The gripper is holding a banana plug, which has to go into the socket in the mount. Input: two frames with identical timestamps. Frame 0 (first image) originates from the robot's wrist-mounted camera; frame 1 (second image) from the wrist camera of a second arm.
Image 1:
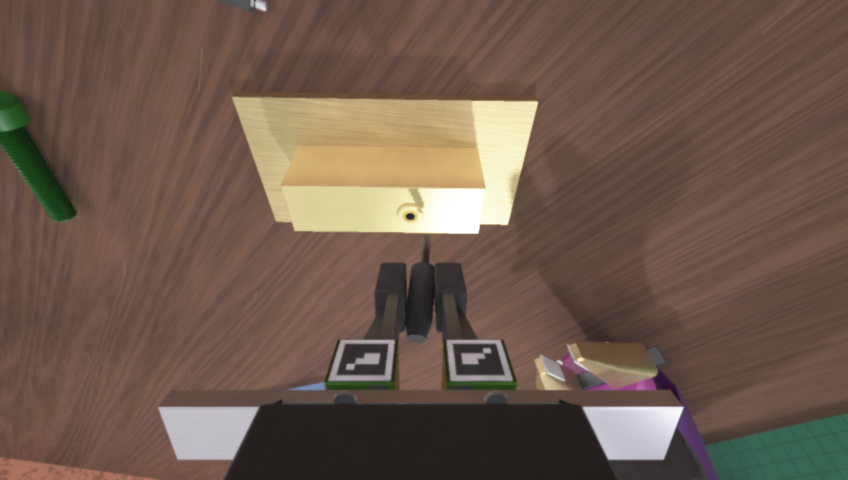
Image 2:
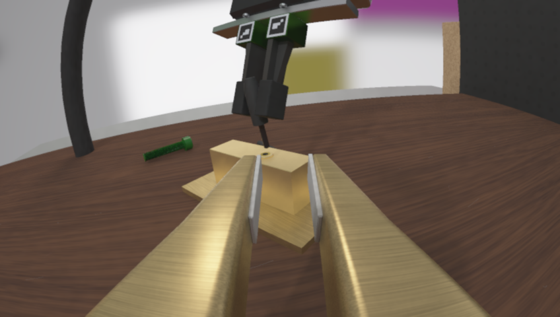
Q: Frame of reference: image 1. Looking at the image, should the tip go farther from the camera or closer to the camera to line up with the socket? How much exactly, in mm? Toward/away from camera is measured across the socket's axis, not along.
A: Closer, 5.1 mm
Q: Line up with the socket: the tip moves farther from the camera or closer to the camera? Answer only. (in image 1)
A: Closer
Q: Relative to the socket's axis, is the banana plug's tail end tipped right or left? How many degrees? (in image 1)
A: Left, 5 degrees
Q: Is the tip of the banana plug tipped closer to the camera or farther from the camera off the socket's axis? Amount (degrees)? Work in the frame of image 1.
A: Closer, 6 degrees
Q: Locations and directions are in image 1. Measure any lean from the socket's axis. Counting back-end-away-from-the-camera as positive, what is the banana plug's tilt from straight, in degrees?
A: 6 degrees
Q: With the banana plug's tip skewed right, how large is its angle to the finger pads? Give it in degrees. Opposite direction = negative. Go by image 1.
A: 5
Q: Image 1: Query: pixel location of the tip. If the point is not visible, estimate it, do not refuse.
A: [426, 236]
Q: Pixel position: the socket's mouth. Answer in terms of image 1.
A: [410, 216]
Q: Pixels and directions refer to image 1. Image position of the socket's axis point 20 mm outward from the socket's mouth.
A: [409, 248]
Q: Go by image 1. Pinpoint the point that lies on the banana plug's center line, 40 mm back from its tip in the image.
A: [418, 316]
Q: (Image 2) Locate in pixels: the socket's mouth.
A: [265, 154]
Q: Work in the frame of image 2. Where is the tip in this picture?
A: [267, 147]
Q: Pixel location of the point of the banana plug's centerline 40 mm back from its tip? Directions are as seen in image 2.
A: [252, 91]
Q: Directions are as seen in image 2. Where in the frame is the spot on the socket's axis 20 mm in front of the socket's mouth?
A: [262, 127]
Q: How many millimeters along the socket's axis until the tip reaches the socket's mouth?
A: 8.0 mm
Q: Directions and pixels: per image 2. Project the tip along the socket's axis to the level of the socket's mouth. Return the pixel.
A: [268, 158]
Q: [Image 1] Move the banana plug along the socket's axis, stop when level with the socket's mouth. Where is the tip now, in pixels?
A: [426, 224]
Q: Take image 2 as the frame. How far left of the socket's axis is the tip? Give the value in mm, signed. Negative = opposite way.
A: -1.7
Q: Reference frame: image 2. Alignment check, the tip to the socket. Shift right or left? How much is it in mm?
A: Left, 1.7 mm
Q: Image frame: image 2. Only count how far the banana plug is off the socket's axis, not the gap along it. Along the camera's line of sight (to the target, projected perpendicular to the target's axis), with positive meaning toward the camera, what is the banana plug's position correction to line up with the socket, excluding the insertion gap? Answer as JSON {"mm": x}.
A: {"mm": -9.0}
